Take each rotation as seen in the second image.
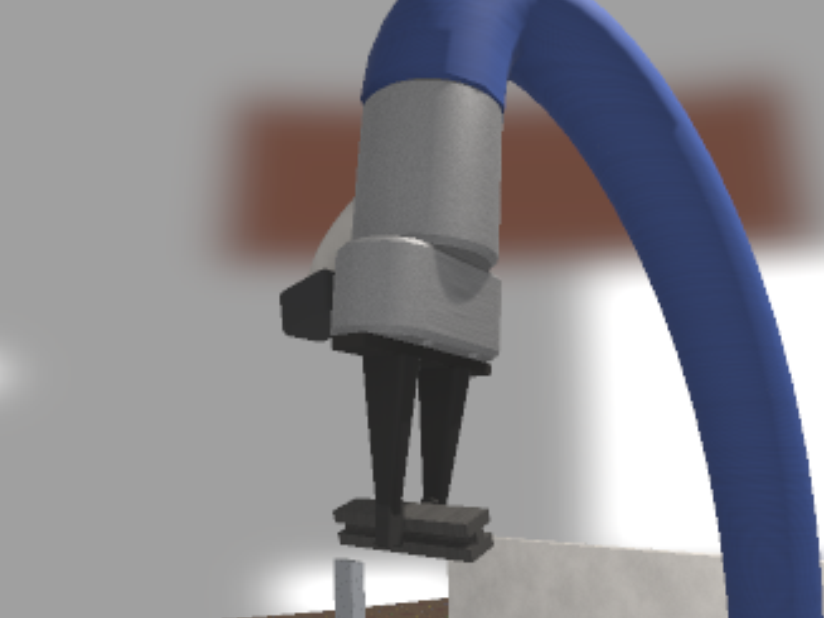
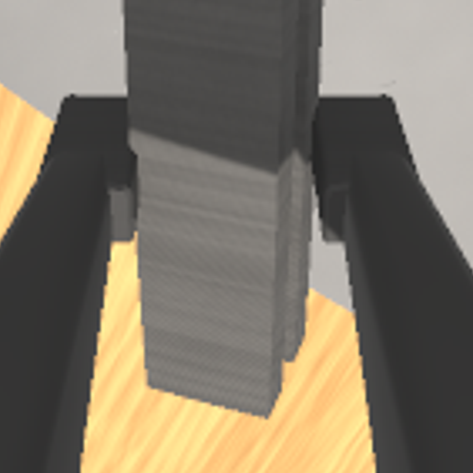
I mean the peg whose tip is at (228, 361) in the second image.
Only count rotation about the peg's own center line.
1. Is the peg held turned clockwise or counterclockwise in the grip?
Clockwise
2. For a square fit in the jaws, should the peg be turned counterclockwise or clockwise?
Counterclockwise
